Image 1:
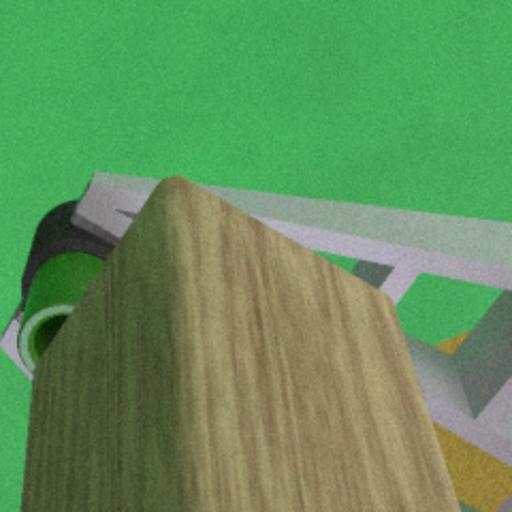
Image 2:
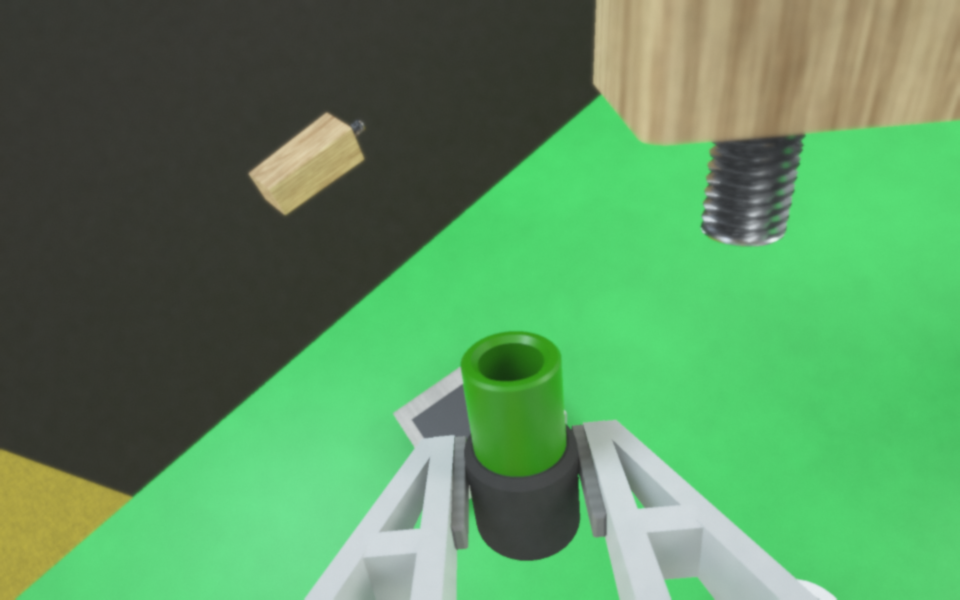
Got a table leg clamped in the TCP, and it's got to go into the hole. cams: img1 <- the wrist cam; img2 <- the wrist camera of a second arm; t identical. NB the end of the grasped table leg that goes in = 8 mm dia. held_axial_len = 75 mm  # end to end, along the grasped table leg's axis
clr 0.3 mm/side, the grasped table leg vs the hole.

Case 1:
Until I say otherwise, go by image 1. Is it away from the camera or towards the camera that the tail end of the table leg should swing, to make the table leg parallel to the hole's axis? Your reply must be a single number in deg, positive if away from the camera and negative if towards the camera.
0
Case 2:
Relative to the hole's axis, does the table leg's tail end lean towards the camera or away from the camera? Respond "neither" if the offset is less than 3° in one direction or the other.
neither
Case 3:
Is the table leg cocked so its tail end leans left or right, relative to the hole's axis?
Right
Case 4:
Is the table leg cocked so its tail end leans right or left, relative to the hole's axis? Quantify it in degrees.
Right, 2°
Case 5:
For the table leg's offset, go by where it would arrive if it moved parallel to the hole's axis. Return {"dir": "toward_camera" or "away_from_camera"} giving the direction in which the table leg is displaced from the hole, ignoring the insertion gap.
{"dir": "toward_camera"}
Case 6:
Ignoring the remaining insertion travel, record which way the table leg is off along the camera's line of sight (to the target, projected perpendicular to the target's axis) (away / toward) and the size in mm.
Toward, 20 mm
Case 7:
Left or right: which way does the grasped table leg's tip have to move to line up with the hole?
Left
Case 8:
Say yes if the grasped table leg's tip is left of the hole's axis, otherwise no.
No
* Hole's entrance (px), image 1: (66, 346)
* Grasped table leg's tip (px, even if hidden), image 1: (204, 279)
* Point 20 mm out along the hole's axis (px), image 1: (49, 437)
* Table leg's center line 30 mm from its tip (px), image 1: (220, 443)
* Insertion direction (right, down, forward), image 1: [0.05, -0.46, 0.89]
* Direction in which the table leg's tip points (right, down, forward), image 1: [0.01, -0.46, 0.89]
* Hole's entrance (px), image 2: (510, 356)
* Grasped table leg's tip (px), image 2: (741, 231)
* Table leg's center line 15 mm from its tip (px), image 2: (767, 70)
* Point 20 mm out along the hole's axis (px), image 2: (493, 205)
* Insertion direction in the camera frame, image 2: [0.12, 0.87, 0.48]
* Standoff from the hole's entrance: 16 mm
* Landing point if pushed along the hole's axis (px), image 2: (725, 364)
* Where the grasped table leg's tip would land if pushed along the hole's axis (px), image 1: (203, 216)
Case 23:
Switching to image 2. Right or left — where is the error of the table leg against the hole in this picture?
Right
